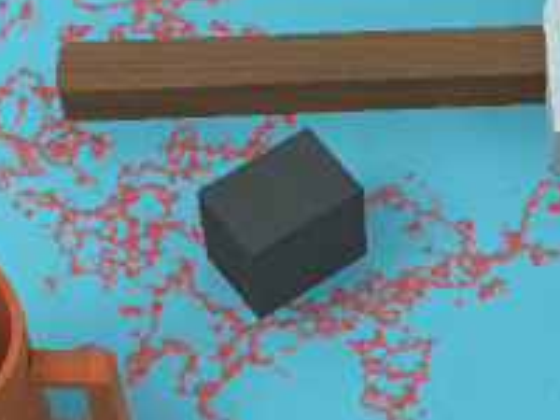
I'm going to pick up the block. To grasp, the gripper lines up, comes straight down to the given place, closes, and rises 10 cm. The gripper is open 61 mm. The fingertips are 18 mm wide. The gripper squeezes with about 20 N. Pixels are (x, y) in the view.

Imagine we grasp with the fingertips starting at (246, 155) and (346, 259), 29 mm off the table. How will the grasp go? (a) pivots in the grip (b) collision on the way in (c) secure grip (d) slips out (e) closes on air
c
